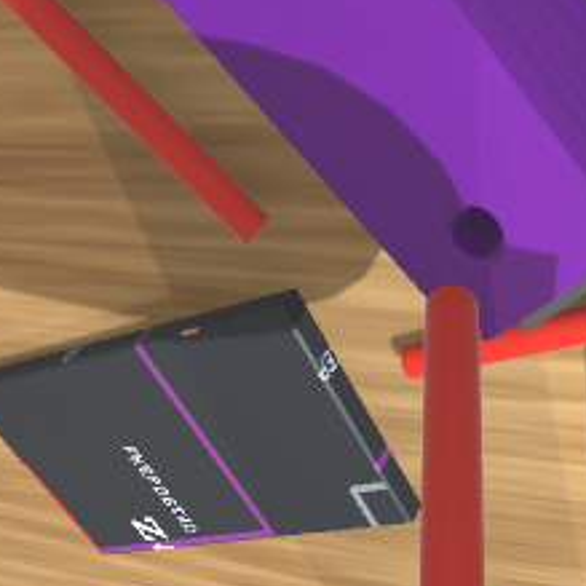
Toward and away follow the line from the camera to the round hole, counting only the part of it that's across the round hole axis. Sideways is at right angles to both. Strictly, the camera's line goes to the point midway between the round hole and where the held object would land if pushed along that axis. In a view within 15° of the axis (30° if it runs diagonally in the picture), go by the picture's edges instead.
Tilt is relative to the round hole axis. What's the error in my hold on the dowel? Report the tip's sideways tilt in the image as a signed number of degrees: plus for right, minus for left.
-19°
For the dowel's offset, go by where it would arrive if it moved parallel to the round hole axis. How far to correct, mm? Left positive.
2.1 mm
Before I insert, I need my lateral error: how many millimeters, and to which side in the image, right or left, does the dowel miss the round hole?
2.1 mm, right
